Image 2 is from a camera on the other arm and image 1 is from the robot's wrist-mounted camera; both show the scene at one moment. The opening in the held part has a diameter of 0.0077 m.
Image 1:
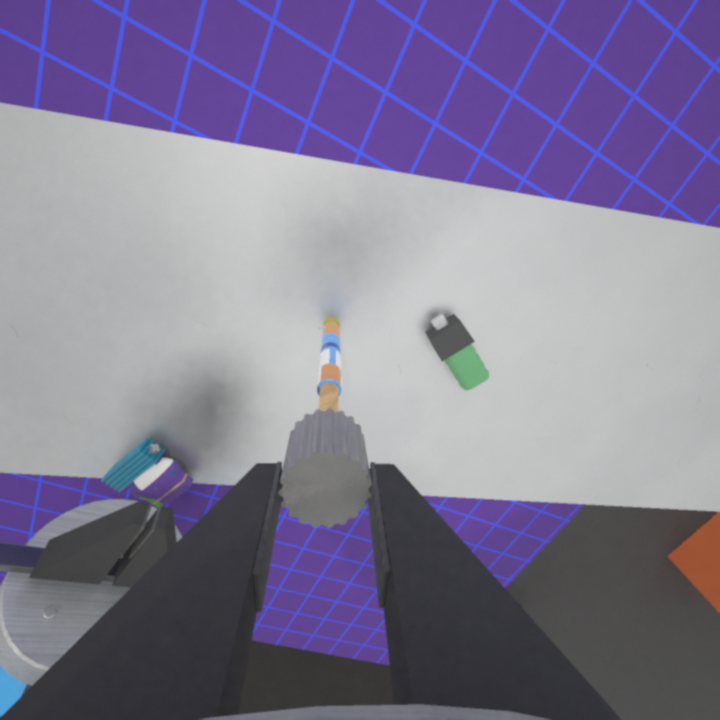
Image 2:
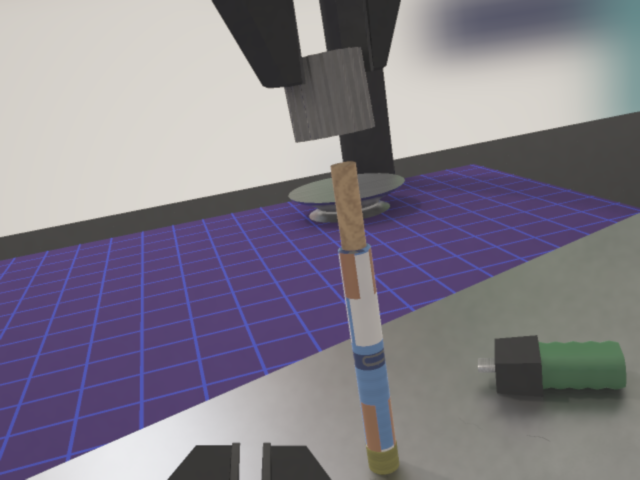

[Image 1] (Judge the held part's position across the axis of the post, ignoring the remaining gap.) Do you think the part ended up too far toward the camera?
Yes
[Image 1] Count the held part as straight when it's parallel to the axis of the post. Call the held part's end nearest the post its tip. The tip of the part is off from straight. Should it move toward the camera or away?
toward
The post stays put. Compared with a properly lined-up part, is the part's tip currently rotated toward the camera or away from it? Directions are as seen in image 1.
The tip is rotated 6° away from the camera.
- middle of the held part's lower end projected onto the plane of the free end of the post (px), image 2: (339, 164)
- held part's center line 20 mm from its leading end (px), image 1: (326, 485)
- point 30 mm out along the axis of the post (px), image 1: (325, 500)
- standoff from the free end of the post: 8.7 mm
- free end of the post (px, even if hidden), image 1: (327, 428)
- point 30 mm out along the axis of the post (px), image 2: (328, 57)
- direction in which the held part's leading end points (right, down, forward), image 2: [0.20, 0.96, 0.20]
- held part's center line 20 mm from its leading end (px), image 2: (321, 63)
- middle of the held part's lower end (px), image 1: (326, 441)
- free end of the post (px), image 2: (342, 164)
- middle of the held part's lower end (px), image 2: (335, 134)
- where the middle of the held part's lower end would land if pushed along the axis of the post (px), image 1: (327, 425)
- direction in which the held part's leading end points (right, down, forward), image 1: [-0.09, -0.31, 0.95]
